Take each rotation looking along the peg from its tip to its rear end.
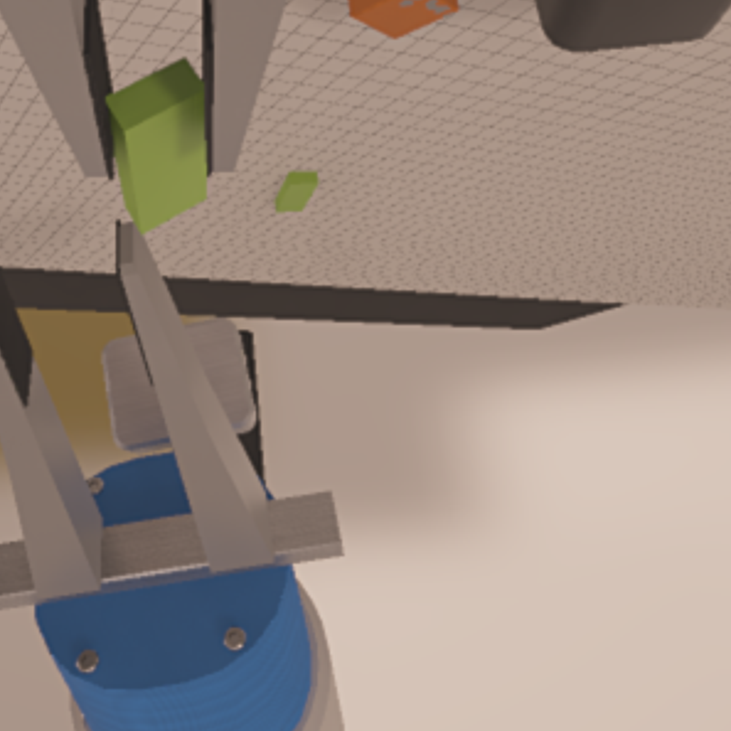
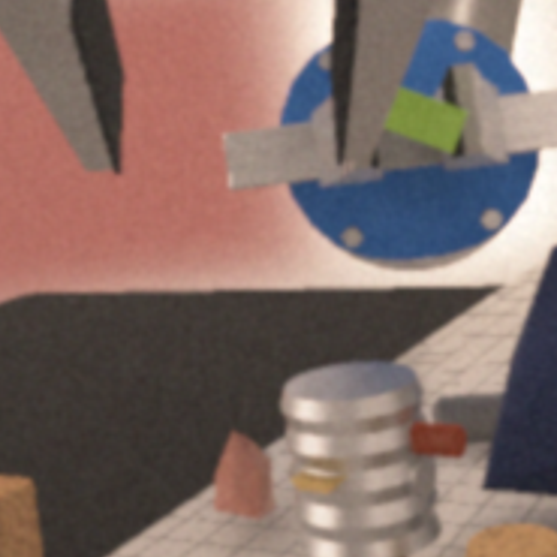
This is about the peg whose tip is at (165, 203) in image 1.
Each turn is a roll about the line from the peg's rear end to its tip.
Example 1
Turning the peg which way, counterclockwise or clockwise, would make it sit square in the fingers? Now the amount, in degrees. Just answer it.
28 deg counterclockwise
